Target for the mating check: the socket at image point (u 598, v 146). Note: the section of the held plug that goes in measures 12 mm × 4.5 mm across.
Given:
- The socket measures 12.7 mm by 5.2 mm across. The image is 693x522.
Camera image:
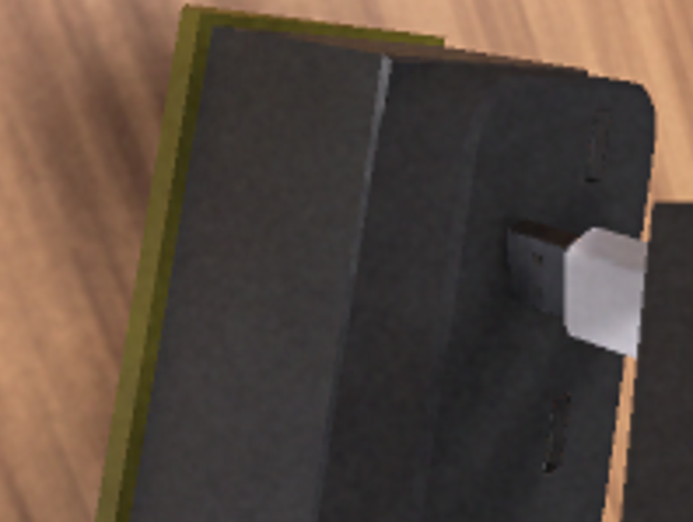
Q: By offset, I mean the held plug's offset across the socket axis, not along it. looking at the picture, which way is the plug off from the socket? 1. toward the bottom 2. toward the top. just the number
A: 1
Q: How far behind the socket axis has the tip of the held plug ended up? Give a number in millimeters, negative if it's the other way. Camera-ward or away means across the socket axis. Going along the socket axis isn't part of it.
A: -22.2
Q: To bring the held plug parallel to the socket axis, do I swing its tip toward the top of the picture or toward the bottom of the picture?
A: down
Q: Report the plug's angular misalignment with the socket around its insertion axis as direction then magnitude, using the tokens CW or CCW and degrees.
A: CCW 19
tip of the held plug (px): (516, 258)
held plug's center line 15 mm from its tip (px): (596, 285)
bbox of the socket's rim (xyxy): [585, 111, 610, 182]
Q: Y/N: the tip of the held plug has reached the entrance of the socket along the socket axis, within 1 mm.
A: no
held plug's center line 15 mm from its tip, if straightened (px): (597, 280)
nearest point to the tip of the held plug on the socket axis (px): (613, 149)
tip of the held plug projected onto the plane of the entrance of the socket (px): (499, 254)
